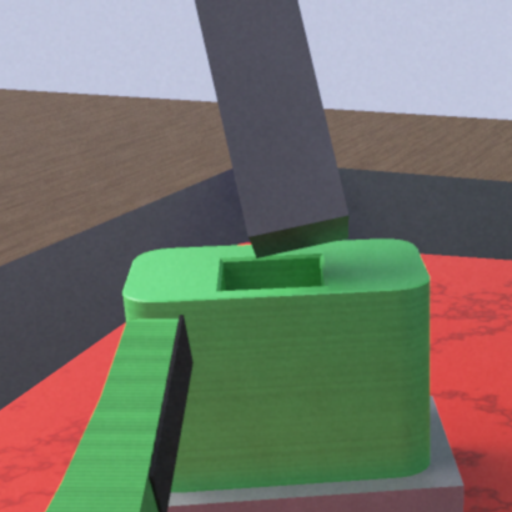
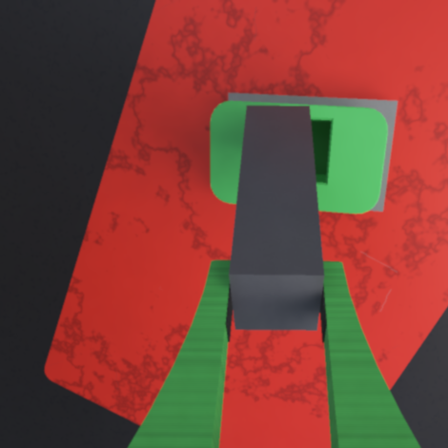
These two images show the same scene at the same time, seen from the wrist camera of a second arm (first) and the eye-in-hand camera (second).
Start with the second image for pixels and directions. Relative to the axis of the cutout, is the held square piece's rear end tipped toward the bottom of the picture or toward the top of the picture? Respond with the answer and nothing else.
Down
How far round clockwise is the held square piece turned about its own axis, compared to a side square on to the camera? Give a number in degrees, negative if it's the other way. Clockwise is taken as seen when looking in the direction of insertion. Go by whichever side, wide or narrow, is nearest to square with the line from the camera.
0
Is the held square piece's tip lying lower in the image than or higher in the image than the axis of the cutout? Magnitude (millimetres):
Higher, 7.7 mm
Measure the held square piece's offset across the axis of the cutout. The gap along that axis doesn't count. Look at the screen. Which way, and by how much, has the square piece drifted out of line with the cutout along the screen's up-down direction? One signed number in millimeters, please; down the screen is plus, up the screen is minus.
-7.7 mm
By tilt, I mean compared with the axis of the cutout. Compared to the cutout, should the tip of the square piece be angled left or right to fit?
Right.
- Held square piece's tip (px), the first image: (300, 237)
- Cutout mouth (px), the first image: (272, 271)
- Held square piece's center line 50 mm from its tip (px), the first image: (262, 72)
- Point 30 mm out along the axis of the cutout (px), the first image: (265, 170)
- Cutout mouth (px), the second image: (298, 150)
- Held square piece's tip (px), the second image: (277, 134)
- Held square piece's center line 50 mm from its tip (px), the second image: (277, 201)
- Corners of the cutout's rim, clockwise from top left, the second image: (270, 117), (331, 120), (325, 183), (267, 178)
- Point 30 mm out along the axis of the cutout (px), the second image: (290, 153)
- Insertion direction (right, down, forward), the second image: [0.16, -0.32, 0.93]
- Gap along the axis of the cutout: 12.0 mm
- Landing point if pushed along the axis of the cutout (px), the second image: (281, 134)
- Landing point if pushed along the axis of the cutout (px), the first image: (302, 277)
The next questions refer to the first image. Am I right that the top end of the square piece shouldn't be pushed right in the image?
No
